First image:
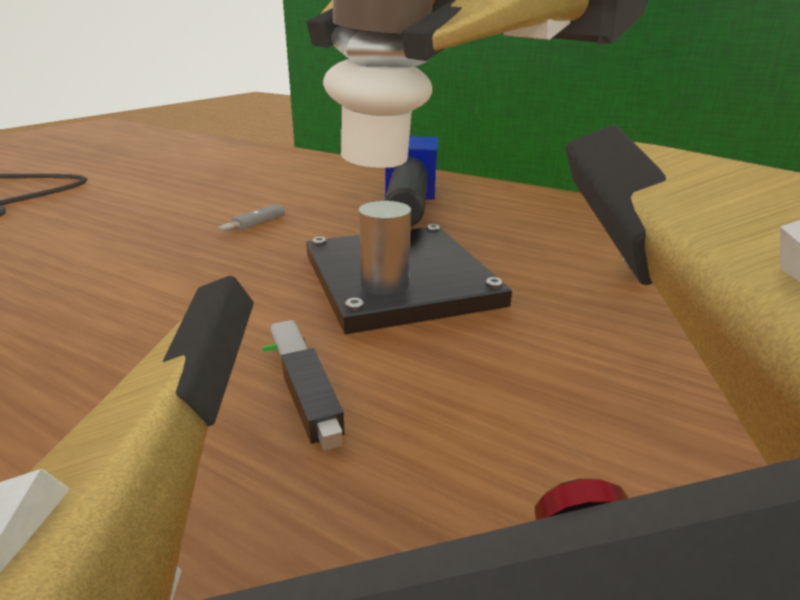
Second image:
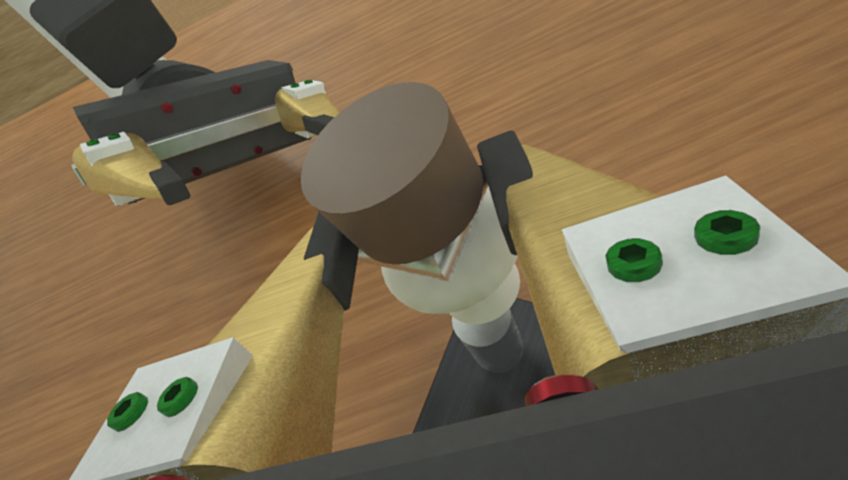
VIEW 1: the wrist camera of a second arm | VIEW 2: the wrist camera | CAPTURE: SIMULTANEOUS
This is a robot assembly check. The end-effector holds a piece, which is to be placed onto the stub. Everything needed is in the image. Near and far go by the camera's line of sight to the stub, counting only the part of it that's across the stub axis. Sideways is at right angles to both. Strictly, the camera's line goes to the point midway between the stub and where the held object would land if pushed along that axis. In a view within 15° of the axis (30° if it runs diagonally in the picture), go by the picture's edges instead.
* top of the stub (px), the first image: (384, 209)
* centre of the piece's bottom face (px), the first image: (374, 156)
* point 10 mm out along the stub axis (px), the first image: (384, 182)
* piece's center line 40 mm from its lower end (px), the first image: (381, 33)
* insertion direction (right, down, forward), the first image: [-0.01, 0.88, 0.47]
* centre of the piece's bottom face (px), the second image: (479, 285)
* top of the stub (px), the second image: (480, 317)
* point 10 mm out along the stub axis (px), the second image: (474, 305)
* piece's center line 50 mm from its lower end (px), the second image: (397, 178)
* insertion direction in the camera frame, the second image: [0.32, 0.53, 0.79]
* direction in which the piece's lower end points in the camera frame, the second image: [0.43, 0.51, 0.74]
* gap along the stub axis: 19 mm
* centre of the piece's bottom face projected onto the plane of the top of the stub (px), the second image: (491, 310)
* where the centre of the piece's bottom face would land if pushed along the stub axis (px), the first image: (374, 207)
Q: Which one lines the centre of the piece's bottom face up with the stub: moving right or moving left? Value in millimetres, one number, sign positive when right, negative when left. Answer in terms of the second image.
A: -4
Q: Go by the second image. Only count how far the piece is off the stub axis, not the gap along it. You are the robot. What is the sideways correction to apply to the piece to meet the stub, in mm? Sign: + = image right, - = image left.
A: -4 mm
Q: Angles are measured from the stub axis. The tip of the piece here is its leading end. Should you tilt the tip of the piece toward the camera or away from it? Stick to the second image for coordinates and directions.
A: away
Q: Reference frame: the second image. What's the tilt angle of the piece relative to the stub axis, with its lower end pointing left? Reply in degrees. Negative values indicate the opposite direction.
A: -5.9
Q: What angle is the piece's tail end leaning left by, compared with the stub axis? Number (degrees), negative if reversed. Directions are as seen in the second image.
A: +5.9
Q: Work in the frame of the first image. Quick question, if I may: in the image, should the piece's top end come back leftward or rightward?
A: It should come back 3.8° leftward.
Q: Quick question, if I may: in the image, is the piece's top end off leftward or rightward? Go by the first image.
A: It is off 3.8° rightward.
